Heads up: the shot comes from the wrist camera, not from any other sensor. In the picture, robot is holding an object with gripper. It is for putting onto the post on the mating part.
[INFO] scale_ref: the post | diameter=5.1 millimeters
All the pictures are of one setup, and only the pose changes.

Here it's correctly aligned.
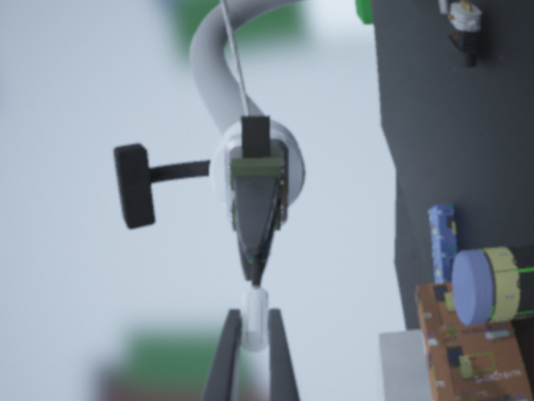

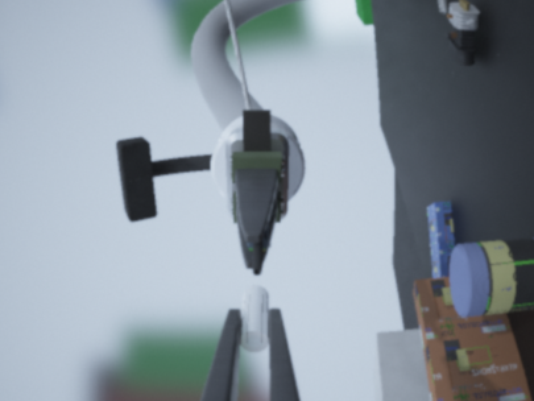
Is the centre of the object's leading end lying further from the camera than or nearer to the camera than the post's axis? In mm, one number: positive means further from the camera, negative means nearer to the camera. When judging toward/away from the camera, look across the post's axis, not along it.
+2.8

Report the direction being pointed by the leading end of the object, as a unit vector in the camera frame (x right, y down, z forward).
[-0.01, -0.46, 0.89]

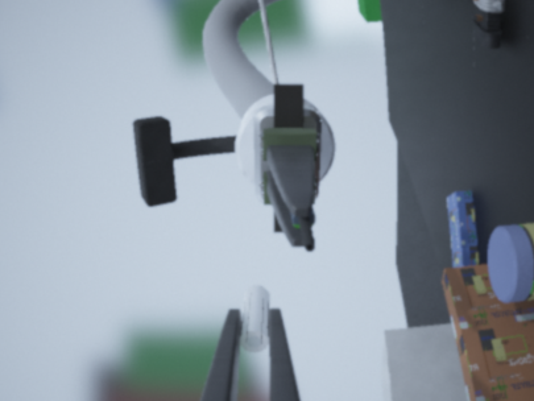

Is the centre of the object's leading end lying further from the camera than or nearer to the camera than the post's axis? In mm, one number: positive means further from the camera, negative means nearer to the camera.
+19.5

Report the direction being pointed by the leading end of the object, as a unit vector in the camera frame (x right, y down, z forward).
[0.01, -0.46, 0.89]

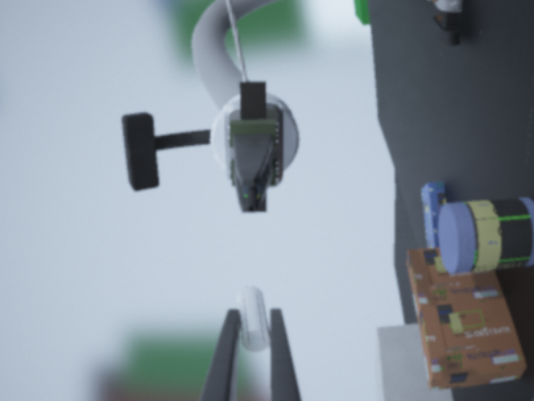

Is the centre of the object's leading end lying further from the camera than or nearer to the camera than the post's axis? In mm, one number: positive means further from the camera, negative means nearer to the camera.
+21.3

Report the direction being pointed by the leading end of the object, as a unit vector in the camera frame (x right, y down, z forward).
[-0.12, -0.44, 0.89]

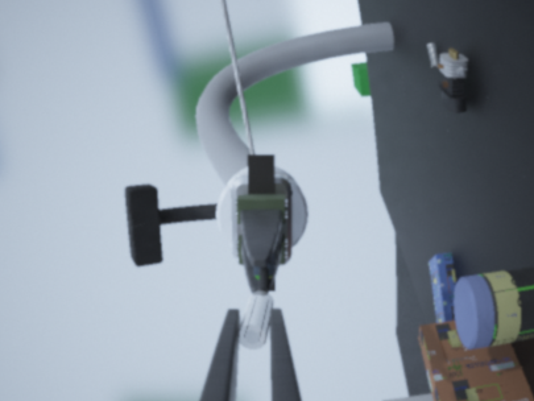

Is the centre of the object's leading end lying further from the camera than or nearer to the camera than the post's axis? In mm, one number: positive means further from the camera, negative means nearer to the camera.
-0.7

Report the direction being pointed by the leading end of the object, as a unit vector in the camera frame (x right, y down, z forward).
[0.09, -0.30, 0.95]

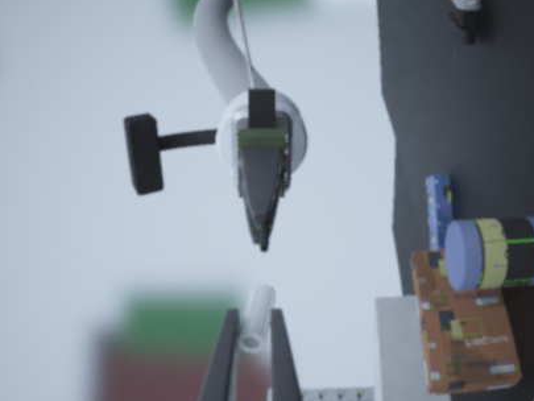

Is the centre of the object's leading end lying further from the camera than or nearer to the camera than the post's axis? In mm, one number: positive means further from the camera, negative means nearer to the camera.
+1.3

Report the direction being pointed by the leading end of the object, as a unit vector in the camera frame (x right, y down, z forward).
[0.15, -0.50, 0.85]
